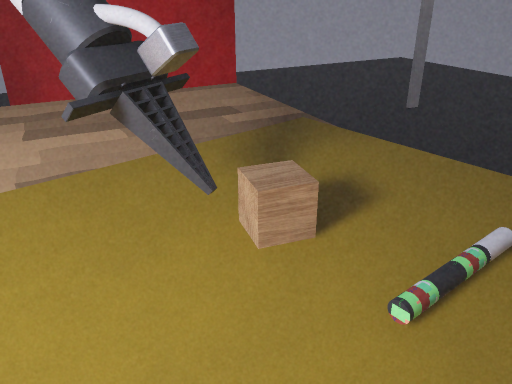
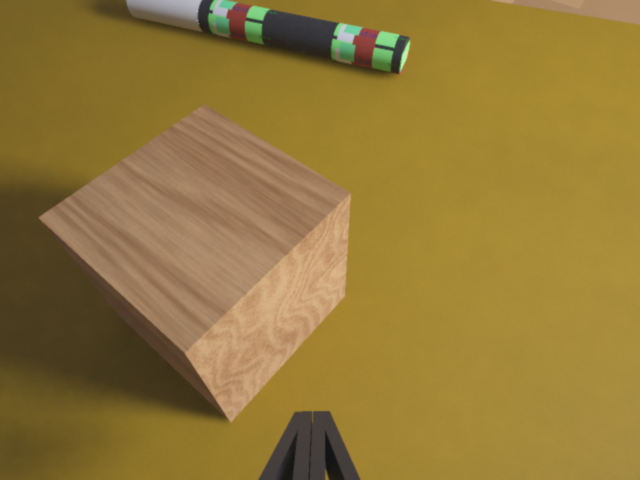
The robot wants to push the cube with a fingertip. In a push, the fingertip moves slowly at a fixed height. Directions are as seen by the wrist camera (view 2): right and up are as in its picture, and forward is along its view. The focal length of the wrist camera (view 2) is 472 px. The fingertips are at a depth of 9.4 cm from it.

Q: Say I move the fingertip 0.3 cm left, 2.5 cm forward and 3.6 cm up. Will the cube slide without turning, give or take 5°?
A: No

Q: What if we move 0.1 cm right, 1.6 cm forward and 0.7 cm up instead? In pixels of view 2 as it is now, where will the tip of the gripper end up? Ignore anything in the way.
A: [317, 368]
